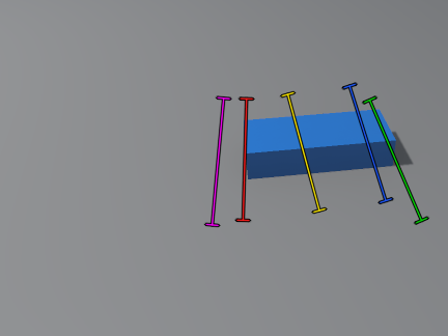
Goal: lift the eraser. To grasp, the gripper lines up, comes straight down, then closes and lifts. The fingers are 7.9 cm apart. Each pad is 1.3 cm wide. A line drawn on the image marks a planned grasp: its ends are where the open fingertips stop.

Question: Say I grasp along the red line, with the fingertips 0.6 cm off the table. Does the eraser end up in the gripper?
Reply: Yes.
